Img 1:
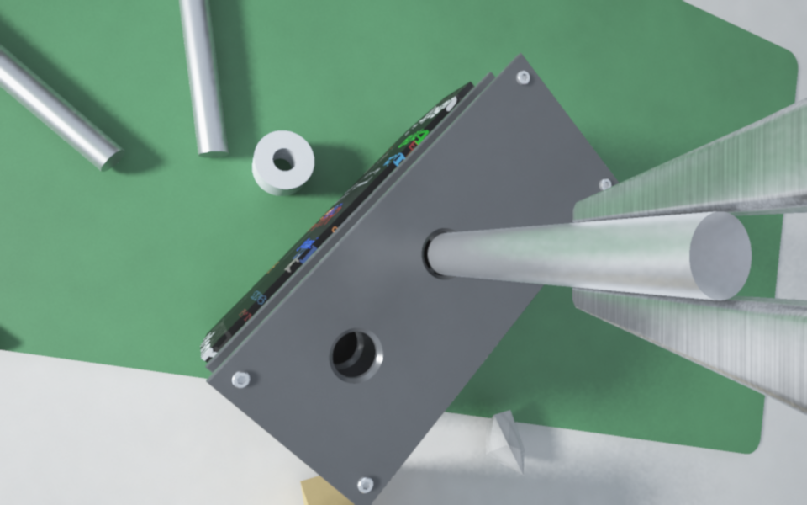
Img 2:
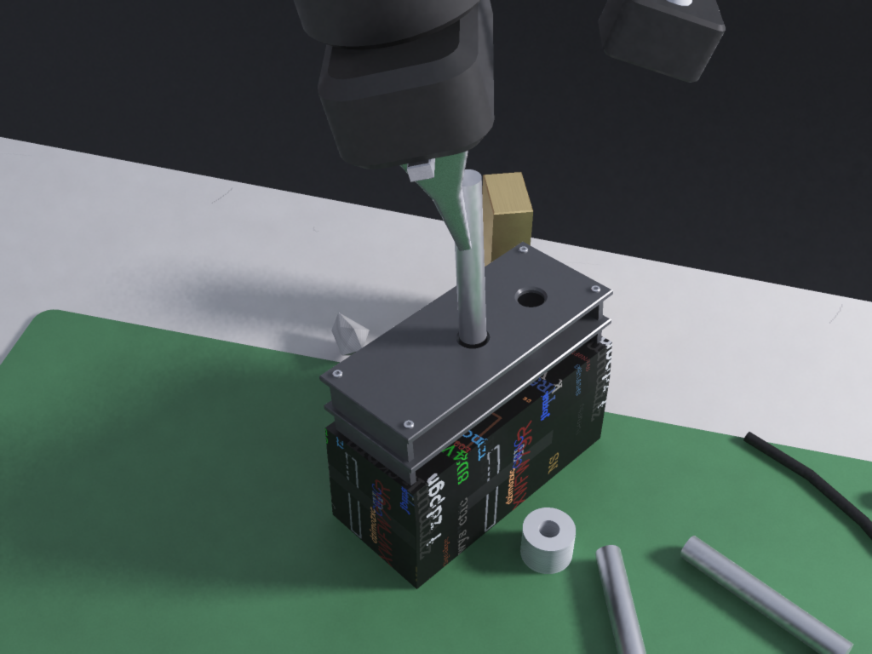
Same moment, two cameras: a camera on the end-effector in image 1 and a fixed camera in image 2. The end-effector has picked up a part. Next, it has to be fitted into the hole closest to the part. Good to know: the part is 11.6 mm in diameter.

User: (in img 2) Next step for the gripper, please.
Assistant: It's lined up and straight, so push it straight in.
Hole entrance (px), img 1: x=445, y=253
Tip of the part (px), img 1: x=447, y=254
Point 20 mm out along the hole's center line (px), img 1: x=482, y=254
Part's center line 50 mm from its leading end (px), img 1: x=568, y=254
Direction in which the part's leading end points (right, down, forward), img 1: [-0.37, 0.00, 0.93]
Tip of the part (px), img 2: x=472, y=335
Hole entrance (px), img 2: x=472, y=337
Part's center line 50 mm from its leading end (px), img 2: x=469, y=240
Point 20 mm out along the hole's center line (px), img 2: x=471, y=301
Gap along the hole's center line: 1.2 mm
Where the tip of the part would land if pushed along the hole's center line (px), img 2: x=472, y=337
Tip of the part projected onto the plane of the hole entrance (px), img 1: x=445, y=254
